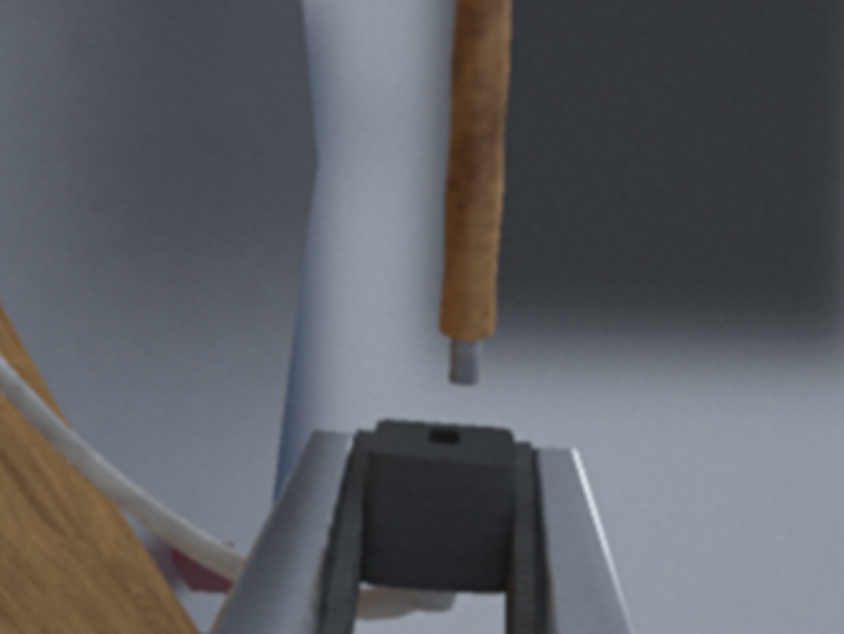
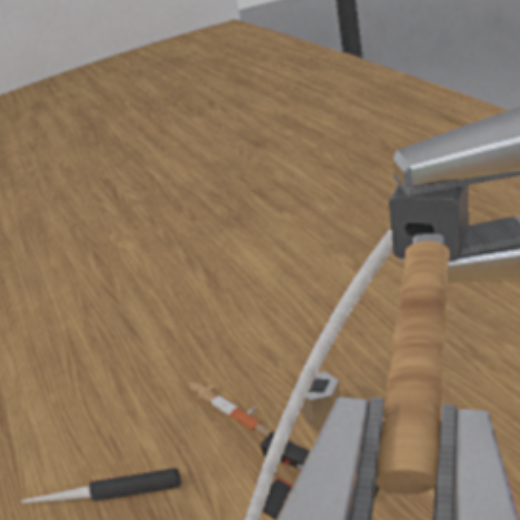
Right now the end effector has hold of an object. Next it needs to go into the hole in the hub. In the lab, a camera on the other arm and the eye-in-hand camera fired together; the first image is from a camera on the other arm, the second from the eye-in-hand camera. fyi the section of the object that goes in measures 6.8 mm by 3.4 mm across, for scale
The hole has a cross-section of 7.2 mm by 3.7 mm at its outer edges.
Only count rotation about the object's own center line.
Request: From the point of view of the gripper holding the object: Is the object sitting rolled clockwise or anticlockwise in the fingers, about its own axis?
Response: Anticlockwise
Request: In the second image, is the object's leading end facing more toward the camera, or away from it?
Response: Away
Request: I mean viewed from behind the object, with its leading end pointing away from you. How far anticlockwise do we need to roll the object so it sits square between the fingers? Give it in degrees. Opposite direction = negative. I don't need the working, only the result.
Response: -8
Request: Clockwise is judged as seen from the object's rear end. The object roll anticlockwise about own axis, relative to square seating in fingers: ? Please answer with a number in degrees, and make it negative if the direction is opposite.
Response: 8
